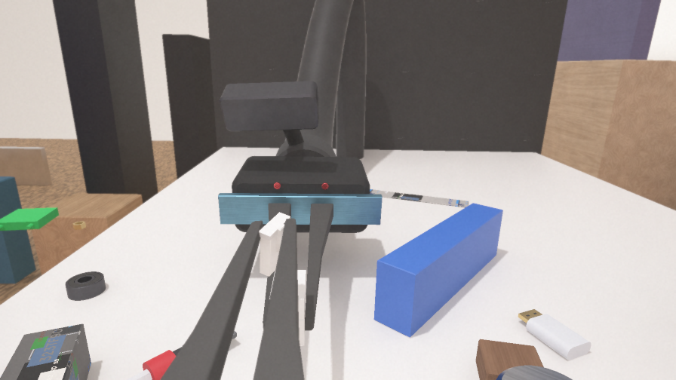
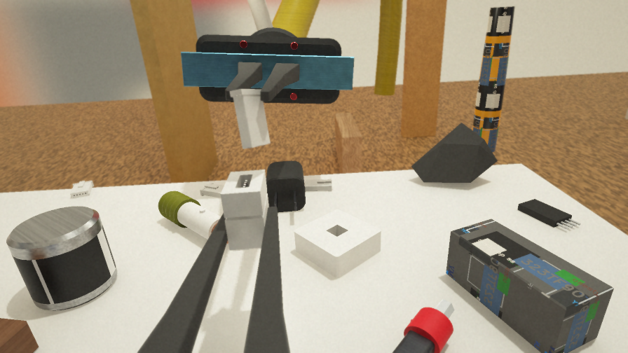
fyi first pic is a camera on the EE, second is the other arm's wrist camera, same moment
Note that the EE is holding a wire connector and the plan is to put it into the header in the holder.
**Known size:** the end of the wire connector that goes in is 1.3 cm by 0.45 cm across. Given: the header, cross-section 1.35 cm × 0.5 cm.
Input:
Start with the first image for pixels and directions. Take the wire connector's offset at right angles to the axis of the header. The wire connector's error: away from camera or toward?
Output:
Toward the camera.
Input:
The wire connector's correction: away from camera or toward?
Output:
Away from the camera.
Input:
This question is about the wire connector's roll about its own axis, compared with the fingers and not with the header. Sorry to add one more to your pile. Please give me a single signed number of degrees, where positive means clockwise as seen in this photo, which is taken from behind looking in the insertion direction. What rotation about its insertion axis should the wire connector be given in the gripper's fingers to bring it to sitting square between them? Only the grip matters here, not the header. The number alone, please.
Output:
-28
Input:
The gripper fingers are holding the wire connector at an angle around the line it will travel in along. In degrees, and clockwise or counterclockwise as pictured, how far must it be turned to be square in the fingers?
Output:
28 degrees, counterclockwise
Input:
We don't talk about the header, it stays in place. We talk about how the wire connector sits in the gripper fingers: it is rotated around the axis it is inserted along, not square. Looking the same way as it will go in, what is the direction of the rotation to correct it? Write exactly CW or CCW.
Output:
CCW
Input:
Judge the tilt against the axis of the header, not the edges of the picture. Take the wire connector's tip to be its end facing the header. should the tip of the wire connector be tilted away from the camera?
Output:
no
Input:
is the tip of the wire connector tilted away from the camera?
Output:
yes
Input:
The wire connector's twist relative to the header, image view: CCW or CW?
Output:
CW
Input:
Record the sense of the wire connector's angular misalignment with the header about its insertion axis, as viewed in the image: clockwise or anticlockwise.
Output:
clockwise
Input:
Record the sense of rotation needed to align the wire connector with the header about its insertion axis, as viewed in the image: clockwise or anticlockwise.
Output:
anticlockwise
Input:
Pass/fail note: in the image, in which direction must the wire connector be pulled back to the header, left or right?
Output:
Right
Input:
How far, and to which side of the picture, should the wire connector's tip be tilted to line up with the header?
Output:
4° to the right
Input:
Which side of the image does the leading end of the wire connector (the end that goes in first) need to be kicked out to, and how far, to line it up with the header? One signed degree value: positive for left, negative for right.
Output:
-4°
